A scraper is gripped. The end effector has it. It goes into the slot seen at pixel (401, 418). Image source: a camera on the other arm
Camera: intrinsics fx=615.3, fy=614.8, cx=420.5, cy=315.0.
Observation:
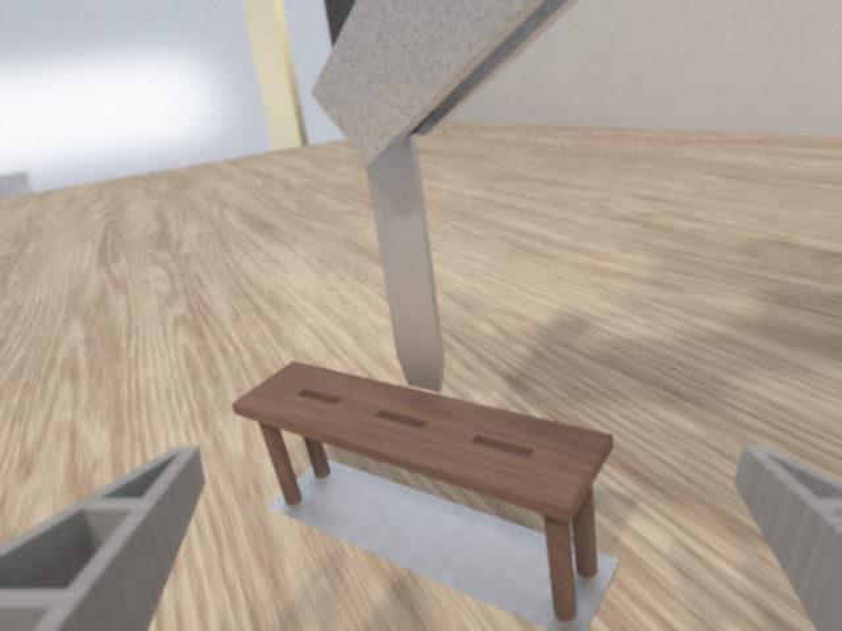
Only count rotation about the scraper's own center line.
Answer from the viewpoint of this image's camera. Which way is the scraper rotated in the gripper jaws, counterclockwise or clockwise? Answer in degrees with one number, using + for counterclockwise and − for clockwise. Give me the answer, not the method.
0
